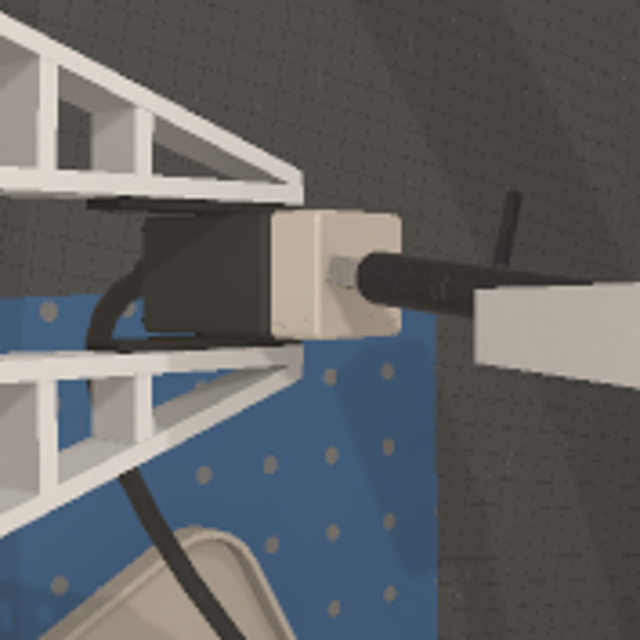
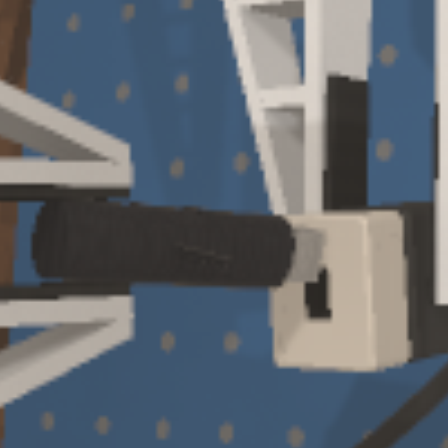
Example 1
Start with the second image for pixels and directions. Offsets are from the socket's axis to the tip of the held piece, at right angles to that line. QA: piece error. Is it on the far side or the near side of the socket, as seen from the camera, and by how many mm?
Near side, 1 mm
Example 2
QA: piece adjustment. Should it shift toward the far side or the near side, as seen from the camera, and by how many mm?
Far side, 1 mm
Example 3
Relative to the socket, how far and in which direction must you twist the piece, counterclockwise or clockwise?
Twist it 11° counterclockwise.
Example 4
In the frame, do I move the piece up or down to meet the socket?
down
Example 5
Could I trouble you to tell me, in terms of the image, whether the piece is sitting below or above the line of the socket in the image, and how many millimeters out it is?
Above, 4 mm
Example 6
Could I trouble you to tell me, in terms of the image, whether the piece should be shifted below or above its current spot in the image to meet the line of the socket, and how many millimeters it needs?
Below, 4 mm
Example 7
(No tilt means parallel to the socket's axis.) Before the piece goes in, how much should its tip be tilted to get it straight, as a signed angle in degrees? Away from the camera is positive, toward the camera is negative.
+5°
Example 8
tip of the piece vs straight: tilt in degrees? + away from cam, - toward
-5°
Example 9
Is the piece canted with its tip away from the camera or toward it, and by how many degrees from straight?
Tip toward the camera, 5°
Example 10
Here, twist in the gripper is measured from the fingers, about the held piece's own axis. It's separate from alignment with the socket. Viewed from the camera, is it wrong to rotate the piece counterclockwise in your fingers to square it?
No
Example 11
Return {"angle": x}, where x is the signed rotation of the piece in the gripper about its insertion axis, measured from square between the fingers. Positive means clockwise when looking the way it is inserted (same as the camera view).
{"angle": 11}
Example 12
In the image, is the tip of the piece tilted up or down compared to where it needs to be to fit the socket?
down
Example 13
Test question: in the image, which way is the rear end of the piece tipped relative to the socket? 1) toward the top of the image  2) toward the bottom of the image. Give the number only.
1
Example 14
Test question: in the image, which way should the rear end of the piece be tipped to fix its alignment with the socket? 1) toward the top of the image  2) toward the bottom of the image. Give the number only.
2
